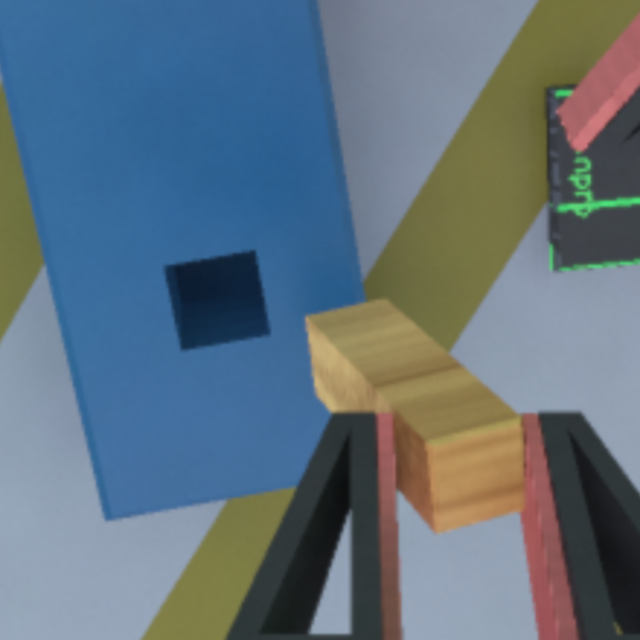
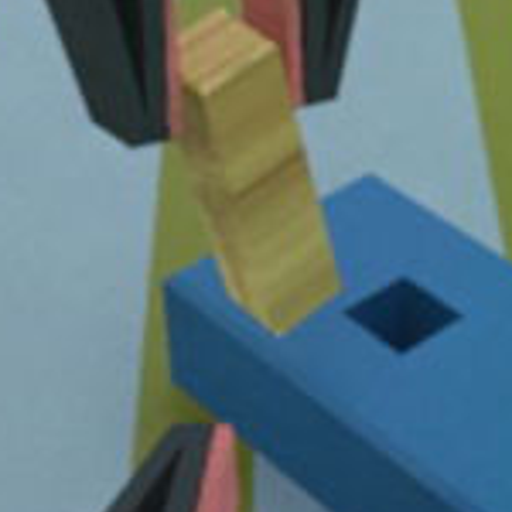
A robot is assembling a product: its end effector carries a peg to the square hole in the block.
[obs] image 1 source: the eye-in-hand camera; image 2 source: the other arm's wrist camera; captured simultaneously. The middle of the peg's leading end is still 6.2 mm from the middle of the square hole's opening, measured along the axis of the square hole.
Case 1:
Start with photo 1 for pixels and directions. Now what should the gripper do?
Tilt the peg's tail end 13° left, pivoting on its tip. Turn it 2° counterclockwise, as seen from its tail end. Shift the peg 11.6 mm left and 4.1 mm towards the camera. Then guide it straight in.
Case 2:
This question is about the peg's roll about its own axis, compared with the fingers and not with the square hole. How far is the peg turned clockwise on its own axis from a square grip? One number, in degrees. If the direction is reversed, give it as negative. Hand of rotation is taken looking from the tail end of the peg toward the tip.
-7
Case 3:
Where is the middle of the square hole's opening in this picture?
(217,301)
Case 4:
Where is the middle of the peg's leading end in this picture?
(349,344)
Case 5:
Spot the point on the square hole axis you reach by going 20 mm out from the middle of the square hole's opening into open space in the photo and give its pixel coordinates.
(222,384)
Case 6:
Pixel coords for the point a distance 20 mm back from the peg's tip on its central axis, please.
(427,424)
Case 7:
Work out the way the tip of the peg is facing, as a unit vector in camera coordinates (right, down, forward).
[-0.32, -0.28, 0.91]
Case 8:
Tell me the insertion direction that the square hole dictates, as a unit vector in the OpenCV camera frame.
[-0.10, -0.32, 0.94]
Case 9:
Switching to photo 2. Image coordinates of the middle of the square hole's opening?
(402,314)
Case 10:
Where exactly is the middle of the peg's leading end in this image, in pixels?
(286,295)
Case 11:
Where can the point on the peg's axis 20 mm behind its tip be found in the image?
(239,144)
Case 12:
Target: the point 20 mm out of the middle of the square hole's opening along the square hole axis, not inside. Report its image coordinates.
(407,150)
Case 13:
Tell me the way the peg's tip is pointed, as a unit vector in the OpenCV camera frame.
[0.13, 0.66, 0.74]
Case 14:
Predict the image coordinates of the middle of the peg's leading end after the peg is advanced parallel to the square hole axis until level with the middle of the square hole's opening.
(287,344)
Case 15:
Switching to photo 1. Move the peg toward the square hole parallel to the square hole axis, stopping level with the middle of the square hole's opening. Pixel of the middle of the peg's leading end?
(342,320)
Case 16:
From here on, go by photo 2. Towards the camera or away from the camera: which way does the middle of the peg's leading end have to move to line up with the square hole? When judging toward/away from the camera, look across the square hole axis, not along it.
Away
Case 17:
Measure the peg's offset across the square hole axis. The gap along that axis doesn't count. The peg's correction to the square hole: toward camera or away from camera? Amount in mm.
Away from camera, 4.5 mm.
